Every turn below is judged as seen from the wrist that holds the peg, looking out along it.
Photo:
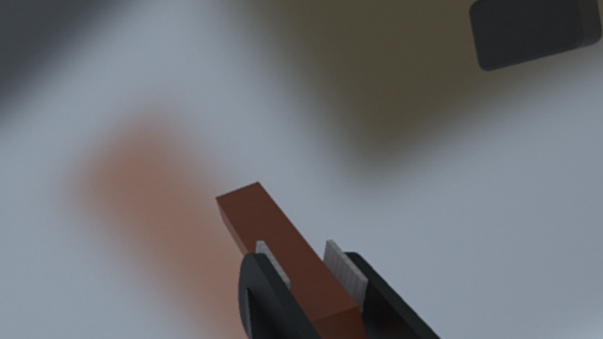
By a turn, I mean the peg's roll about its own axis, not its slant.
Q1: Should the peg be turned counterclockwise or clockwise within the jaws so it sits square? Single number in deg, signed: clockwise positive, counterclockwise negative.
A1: +22
